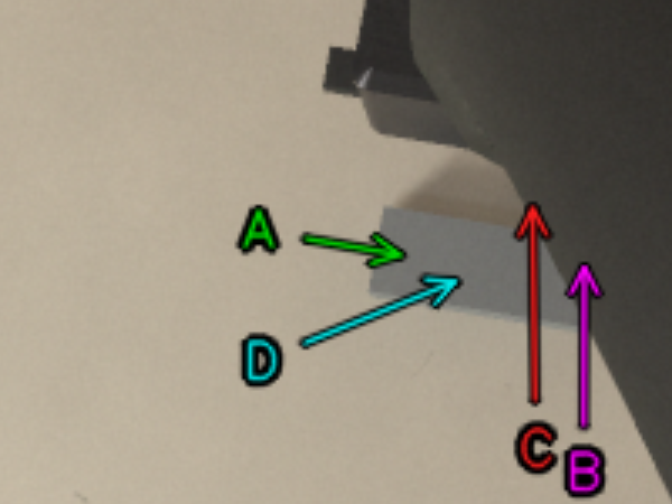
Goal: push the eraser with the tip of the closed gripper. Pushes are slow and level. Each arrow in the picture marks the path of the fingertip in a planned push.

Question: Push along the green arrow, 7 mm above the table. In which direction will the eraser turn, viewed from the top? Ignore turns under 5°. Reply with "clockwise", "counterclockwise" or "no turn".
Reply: no turn

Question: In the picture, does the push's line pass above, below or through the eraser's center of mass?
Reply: Through it

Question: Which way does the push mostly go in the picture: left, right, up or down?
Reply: right
